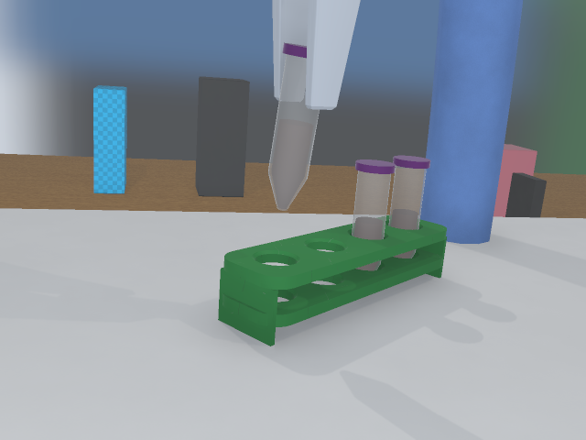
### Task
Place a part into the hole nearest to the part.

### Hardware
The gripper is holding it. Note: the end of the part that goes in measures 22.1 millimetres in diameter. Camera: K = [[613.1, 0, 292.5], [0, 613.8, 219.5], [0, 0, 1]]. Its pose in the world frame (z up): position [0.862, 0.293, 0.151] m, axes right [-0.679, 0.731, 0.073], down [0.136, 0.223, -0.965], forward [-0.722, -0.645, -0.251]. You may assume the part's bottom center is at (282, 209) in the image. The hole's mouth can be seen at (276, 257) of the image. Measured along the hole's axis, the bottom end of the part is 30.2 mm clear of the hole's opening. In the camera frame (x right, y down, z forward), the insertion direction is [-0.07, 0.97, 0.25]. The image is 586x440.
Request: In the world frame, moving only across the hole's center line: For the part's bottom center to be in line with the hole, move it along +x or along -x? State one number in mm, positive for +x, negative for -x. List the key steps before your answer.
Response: Move right ≈ -1.5 mm, along [-0.68, 0.73, 0.00]
Move to the far side ≈ 4.2 mm, along [-0.73, -0.68, 0.00]
x: -1.5 × -0.68 + 4.2 × -0.73 = -2.0 mm
So: -2.0
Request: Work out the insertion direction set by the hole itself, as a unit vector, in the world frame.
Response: [0.00, 0.00, -1.00]
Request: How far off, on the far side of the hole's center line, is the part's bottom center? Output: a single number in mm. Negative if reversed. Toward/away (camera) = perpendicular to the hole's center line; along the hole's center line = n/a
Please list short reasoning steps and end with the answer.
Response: Bottom at (282, 209), hole at (276, 257)
Gap along the axis ≈ 30.2 mm
Pushed straight in, it lands at (278, 260)
Its miss has a component of 2.3 px to the near side
Scale that way ≈ 0.54 px/mm
Offset = 2.3 / 0.54 = 4.3 mm
So: -4.3
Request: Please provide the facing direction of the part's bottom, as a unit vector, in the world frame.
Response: [0.02, -0.10, -0.99]
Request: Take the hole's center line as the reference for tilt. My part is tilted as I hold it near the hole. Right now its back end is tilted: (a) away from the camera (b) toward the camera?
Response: b
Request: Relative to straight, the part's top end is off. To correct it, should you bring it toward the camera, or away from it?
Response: away
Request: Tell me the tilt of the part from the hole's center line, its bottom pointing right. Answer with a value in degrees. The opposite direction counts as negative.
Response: -5
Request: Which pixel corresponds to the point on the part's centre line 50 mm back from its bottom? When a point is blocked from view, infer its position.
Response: (296, 121)
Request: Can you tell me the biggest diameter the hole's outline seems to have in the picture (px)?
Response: 42 px
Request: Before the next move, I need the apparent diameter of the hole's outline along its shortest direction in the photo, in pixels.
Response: 13 px
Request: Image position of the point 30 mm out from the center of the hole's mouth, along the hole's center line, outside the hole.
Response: (279, 207)
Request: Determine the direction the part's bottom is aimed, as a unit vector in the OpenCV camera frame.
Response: [-0.16, 0.94, 0.30]
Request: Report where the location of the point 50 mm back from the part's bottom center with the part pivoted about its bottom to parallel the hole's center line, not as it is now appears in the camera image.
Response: (288, 119)
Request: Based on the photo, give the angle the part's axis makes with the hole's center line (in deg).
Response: 6°
